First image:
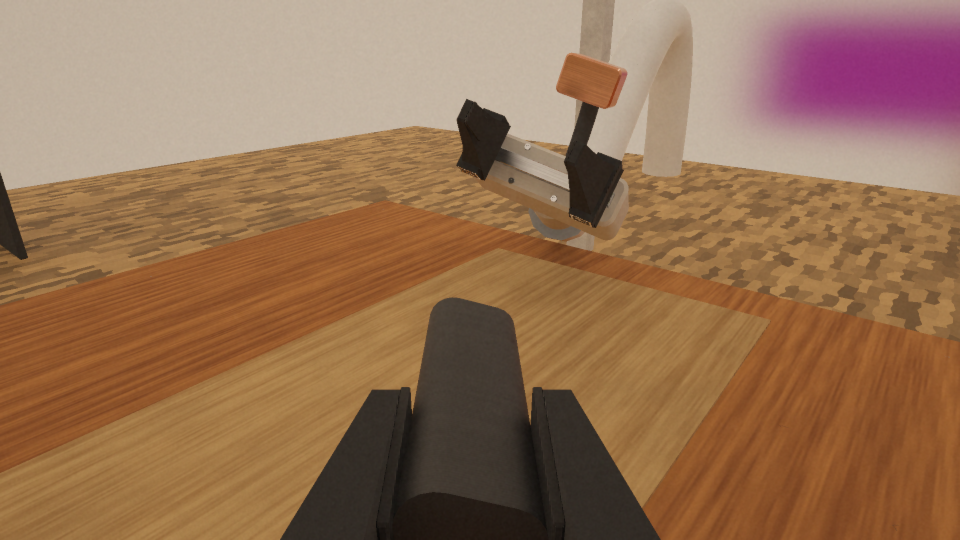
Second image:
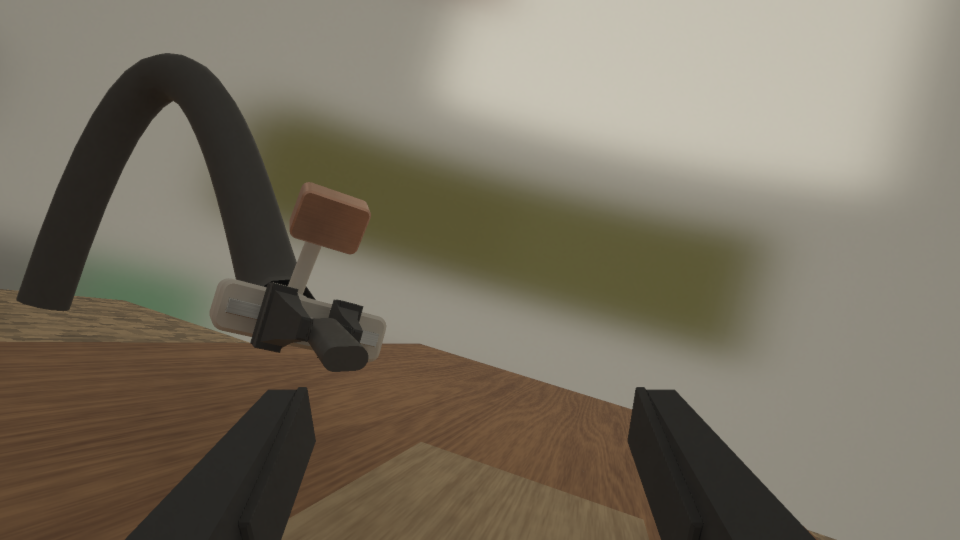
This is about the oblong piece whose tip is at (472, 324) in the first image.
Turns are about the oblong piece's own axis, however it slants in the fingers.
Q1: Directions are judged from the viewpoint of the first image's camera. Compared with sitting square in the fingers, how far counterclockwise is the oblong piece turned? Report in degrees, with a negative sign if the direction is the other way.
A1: -15.3
